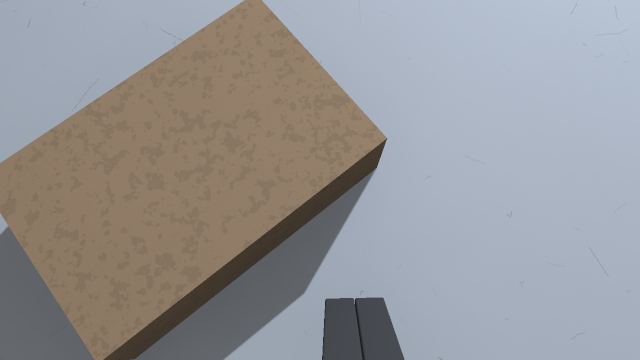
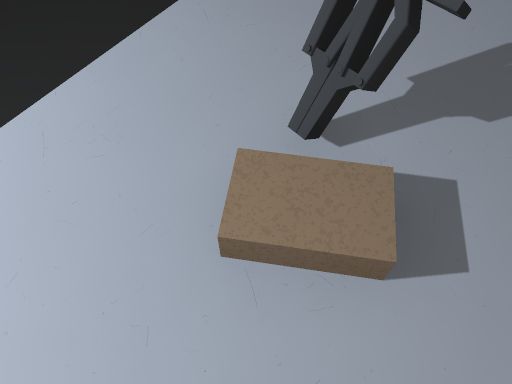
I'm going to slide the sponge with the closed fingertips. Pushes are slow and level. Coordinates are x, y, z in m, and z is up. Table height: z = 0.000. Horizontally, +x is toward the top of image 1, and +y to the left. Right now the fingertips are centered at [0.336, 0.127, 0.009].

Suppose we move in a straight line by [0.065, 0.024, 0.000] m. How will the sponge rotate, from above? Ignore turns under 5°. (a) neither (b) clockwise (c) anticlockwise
c

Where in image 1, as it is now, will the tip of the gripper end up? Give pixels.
[273, 113]

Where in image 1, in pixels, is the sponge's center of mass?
[196, 172]

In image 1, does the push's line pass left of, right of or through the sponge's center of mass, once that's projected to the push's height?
Right of it

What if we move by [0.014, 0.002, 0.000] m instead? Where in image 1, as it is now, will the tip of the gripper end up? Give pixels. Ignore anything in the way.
[344, 279]
